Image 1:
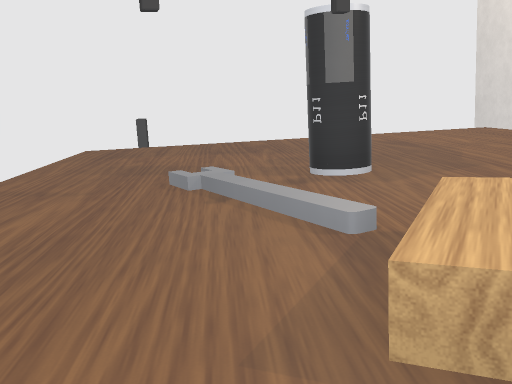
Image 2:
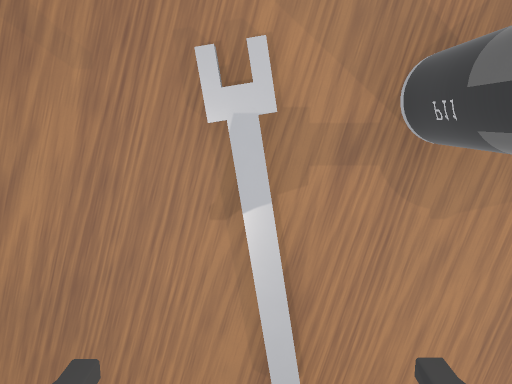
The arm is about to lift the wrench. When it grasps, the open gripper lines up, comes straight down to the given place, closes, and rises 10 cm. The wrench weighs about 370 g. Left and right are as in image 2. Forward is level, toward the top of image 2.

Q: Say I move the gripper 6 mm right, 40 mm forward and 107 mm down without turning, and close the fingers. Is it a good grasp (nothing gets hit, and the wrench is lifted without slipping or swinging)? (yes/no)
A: yes

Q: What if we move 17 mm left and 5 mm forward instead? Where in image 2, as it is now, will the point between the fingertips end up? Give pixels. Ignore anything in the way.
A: (208, 354)

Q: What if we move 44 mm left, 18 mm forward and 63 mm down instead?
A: (167, 255)

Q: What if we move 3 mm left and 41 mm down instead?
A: (249, 311)

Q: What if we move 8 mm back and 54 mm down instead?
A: (257, 314)

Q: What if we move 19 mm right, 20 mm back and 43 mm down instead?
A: (297, 349)

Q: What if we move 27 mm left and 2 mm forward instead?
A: (179, 361)

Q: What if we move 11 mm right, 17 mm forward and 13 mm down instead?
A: (288, 305)
